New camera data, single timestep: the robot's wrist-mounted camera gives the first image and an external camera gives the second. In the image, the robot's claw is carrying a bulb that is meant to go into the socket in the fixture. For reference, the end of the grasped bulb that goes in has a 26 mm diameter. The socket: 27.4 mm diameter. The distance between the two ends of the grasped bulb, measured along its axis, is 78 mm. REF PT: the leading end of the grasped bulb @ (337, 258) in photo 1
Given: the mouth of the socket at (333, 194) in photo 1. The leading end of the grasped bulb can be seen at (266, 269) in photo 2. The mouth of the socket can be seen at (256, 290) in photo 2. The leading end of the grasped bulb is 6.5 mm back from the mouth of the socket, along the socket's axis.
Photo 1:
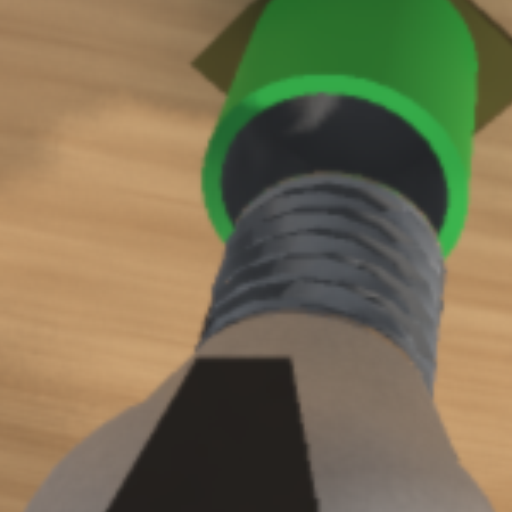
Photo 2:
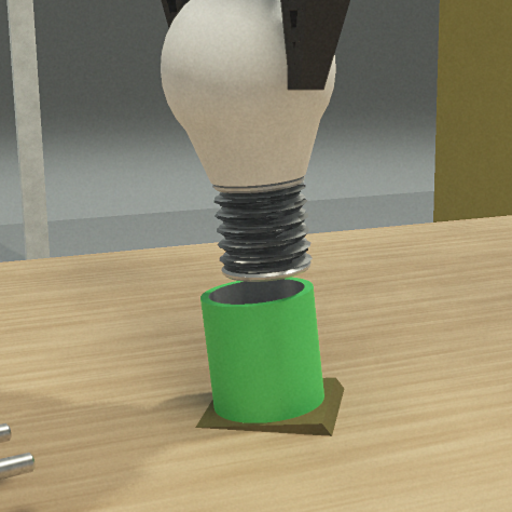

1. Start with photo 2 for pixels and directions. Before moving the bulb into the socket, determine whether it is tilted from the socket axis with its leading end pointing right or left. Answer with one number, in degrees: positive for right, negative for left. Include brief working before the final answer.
Leading end at (266, 269)
50 mm back along its center line: (250, 88)
If it were straight, that would be at (246, 88)
The difference has a component of 3.3 px right
At about 3.76 px/mm, that's 3.3 / 3.76 = 0.9 mm
Its back end leans asin(0.9 / 50) = 1° that way, so its leading end points left
So: -1
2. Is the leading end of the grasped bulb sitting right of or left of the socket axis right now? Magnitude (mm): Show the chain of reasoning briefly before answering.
Leading end at (266, 269), socket at (256, 290)
Gap along the axis ≈ 6.5 mm
Pushed straight in, it lands at (269, 292)
Its miss has a component of 12.2 px right
Scale that way ≈ 3.55 px/mm
Offset = 12.2 / 3.55 = 3.4 mm
So: right, 3.4 mm
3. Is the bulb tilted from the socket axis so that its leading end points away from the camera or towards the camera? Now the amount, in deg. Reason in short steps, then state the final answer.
If it were straight, the bulb would be seen about 77° from end-on
It's seen about 75° from end-on
Its back end leans 77 - 75 = 2° towards the camera, so its leading end points away from the camera
So: away, 2°
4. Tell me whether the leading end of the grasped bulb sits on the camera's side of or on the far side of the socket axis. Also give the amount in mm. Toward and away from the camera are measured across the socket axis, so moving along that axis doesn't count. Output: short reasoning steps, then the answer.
Photo 2: leading end at (266, 269), socket at (256, 290)
Photo 1: leading end at (337, 258), socket at (333, 194)
Let g be the gap along the axis, d the offset away from photo 2's camera, and s the offset to the right in photo 2
s ≈ 3.4 mm
In photo 2 it looks 5.5 mm out along the axis: 0.97 g + 0.24 d = 5.5
In photo 1 it looks 7.2 mm out along the axis: 0.55 g - 0.78 d + 0.29 s = 7.2
Solving: g = 6.5 mm, d = -3.4 mm
So: camera's side, 3.4 mm
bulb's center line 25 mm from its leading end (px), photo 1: (307, 405)
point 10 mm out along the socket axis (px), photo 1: (322, 241)
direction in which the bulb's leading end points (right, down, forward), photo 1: [0.08, -0.52, 0.85]
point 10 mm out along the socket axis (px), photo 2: (252, 256)
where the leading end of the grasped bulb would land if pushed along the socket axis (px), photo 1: (343, 227)
